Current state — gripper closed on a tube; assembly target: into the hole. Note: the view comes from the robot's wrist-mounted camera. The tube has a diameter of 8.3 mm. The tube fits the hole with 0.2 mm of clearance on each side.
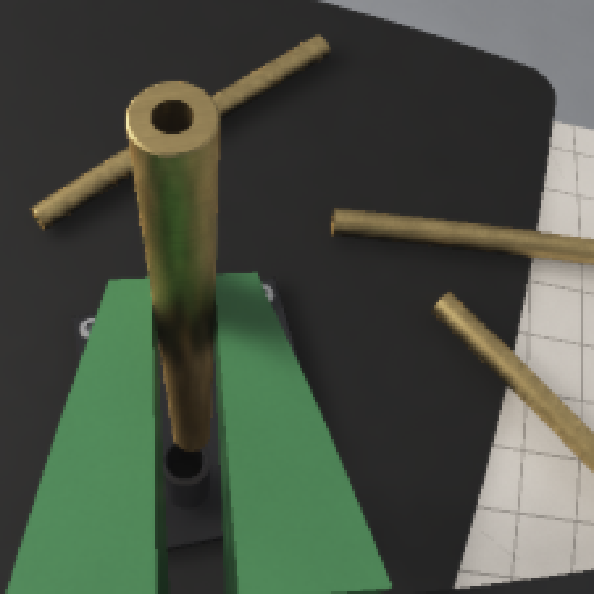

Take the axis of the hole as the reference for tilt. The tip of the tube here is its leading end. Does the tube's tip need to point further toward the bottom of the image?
Yes

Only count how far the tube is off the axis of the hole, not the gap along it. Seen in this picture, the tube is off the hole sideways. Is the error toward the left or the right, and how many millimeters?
Toward the right, 2 mm

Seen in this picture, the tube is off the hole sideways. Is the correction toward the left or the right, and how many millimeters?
Toward the left, 2 mm

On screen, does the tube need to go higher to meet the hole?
No

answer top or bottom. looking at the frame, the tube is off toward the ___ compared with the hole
top

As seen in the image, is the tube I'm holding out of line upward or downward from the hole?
upward
